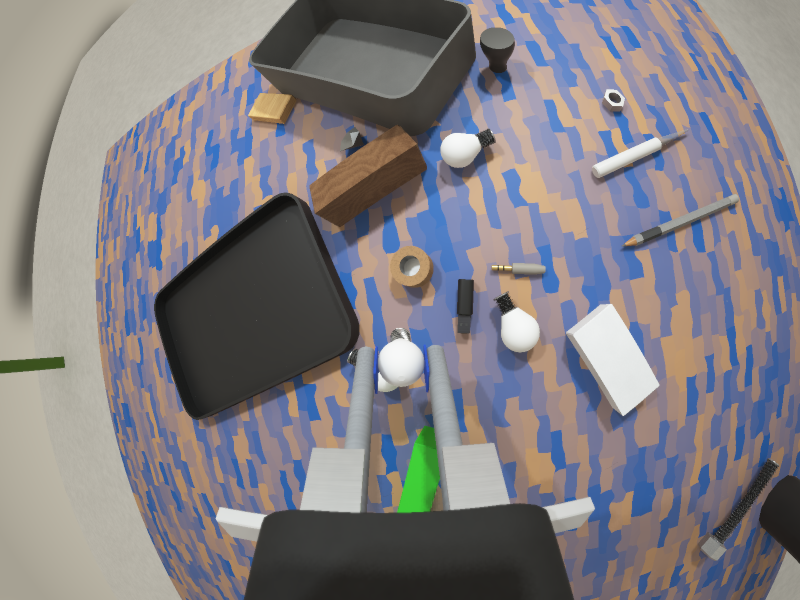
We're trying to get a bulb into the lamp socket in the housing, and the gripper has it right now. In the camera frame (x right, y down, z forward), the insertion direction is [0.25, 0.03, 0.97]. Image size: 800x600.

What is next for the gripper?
Swing the bulb's rear end 13° left and 29° up in the image, pivoting on its leading end. Shift the bulb 2 mm right and 44 mm up in the image. Then slide it straight in.
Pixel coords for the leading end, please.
[400, 335]
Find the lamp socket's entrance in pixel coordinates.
[409, 265]
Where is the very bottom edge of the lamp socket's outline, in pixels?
[409, 276]
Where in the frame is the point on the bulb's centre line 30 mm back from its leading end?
[401, 367]
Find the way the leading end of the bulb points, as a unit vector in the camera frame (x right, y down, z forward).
[-0.02, -0.46, 0.89]
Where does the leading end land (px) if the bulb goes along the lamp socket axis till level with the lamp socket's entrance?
[407, 333]
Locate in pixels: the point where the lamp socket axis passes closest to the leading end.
[403, 261]
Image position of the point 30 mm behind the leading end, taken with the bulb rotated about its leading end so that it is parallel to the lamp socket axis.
[385, 339]
